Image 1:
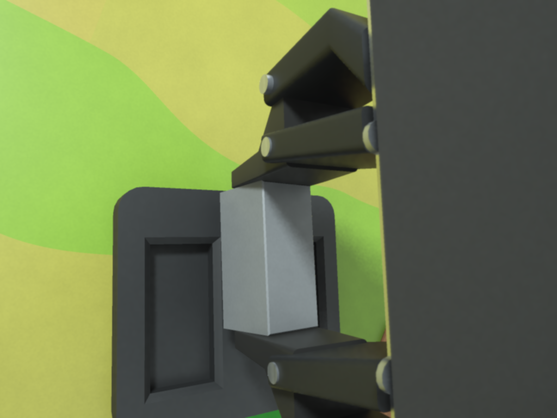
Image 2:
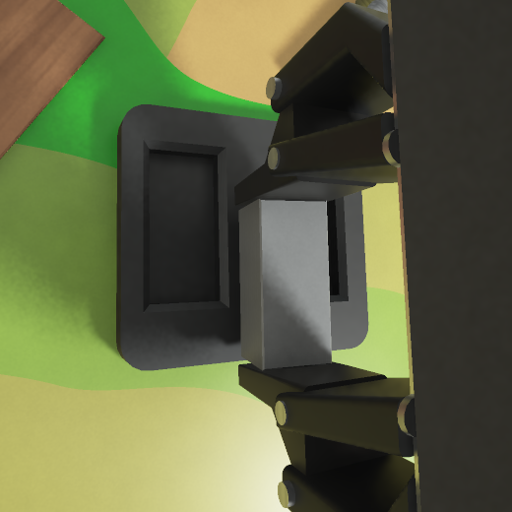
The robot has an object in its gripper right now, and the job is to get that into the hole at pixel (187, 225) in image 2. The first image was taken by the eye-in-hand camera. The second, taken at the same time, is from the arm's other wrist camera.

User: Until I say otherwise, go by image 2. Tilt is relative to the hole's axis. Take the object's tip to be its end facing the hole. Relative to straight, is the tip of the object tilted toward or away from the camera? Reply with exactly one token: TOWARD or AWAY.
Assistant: AWAY
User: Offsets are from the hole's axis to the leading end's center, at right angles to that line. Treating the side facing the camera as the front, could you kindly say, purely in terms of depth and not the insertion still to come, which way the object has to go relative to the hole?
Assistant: Toward the front
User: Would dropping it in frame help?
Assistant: No
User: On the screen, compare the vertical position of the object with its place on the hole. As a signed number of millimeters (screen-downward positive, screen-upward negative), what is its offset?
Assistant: +19.7 mm
